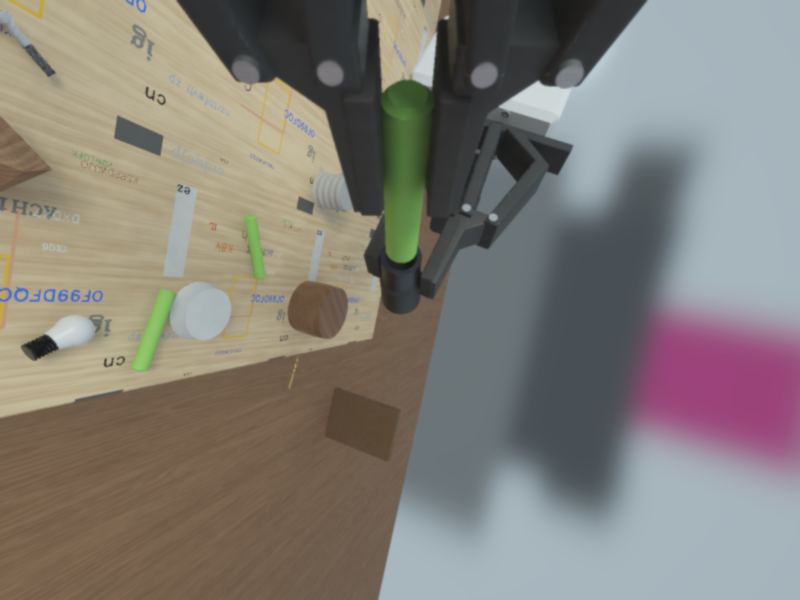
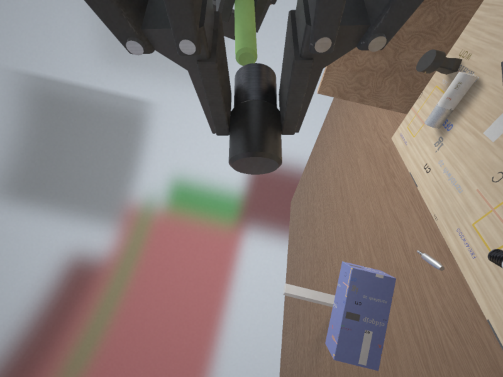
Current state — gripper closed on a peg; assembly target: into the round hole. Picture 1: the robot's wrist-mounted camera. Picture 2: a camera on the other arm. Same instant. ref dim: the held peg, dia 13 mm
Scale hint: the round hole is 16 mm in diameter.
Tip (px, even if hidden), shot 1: x=401, y=251
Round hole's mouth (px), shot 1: x=401, y=256
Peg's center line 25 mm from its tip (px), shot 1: x=402, y=216
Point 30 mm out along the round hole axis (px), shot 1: x=401, y=219
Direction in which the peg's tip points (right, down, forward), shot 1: [-0.02, 0.37, 0.93]
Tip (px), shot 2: x=246, y=59
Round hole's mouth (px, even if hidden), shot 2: x=255, y=79
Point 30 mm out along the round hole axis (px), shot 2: x=255, y=34
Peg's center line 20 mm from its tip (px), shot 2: x=245, y=34
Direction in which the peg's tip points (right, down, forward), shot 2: [0.04, 0.94, -0.33]
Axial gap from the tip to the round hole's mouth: 25 mm
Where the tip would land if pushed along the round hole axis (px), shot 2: x=245, y=95
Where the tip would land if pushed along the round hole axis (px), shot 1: x=401, y=279
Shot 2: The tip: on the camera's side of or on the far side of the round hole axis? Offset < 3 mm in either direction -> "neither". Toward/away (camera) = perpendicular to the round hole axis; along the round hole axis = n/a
Far side
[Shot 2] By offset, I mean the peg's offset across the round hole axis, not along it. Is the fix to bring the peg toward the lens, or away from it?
Toward the lens, 12 mm.
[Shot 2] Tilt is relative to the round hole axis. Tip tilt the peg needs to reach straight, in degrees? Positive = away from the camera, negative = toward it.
+3°
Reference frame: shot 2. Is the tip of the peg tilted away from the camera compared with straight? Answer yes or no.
no
